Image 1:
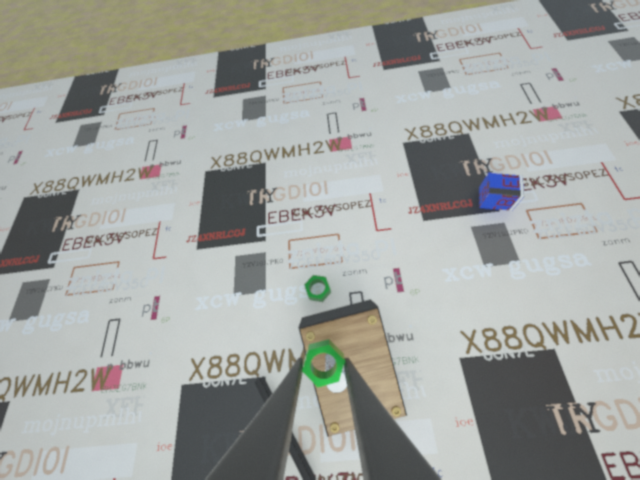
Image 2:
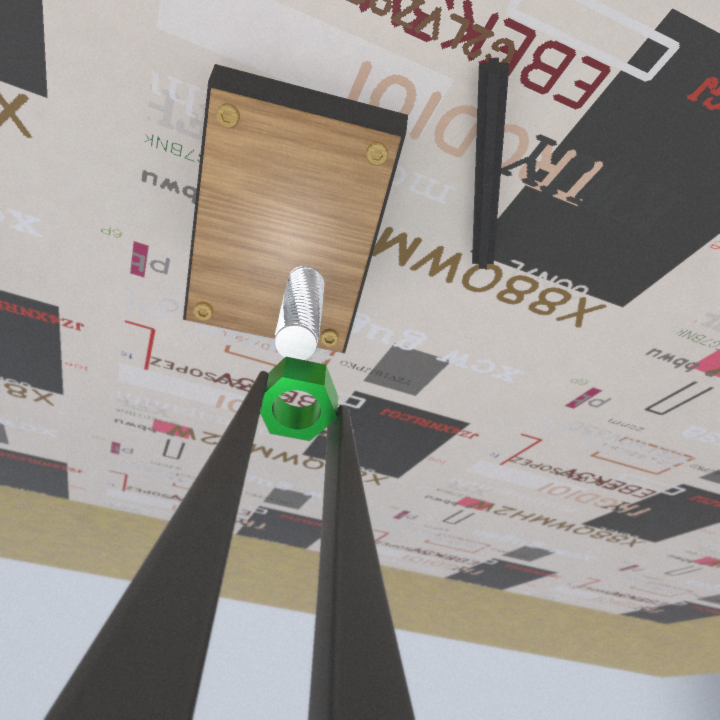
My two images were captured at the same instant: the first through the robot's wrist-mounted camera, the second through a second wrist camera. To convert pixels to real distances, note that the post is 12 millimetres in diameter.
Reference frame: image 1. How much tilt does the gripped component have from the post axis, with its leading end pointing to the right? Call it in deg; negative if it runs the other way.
0
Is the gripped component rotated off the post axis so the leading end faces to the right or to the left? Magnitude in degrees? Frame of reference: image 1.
0°
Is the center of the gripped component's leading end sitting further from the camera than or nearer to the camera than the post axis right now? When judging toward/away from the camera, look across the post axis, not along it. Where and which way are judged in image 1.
nearer
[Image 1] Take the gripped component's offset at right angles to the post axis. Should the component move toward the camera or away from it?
away
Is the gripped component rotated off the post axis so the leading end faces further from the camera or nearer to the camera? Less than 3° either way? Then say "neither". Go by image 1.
neither
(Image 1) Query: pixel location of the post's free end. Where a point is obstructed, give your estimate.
(336, 382)
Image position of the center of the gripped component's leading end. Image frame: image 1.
(323, 358)
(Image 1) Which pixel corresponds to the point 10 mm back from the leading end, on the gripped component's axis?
(323, 366)
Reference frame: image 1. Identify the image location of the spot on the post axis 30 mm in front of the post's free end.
(339, 412)
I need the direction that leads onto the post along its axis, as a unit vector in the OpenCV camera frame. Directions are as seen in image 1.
[0.00, 0.00, 1.00]
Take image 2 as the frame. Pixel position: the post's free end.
(295, 343)
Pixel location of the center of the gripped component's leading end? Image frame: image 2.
(299, 387)
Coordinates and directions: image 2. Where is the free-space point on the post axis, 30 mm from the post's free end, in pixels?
(284, 413)
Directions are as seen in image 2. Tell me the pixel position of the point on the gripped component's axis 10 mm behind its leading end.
(296, 409)
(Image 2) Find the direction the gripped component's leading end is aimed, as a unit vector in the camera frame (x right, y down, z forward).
[0.00, -0.54, 0.84]
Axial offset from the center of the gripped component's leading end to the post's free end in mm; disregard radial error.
0.2 mm
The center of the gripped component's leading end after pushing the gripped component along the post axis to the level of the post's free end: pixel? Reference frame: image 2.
(299, 387)
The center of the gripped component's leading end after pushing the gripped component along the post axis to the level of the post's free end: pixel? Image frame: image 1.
(323, 358)
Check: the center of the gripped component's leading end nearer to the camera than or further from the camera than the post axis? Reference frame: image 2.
further
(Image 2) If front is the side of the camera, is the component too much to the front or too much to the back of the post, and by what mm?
Too much to the back, 14.0 mm.
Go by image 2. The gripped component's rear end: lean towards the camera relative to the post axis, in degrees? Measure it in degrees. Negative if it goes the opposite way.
0
